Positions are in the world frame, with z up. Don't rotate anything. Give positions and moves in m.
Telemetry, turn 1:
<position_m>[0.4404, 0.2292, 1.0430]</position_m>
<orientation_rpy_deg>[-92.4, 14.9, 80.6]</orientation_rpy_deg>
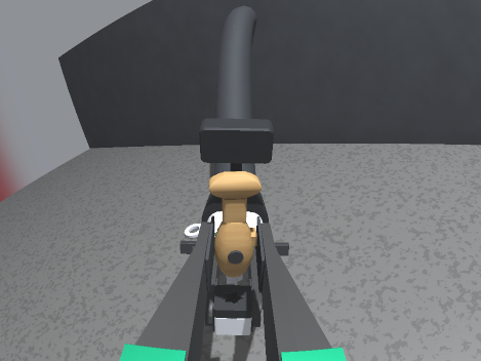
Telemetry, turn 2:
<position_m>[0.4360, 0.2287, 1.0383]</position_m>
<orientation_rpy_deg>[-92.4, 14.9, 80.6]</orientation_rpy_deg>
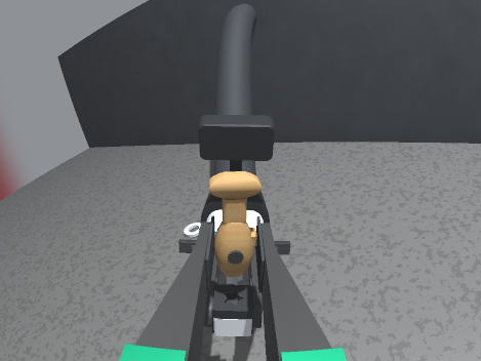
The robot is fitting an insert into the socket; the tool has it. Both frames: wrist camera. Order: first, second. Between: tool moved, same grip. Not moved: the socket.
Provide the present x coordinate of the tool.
0.4360
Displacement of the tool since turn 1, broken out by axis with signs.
[-0.0044, -0.0005, -0.0047]
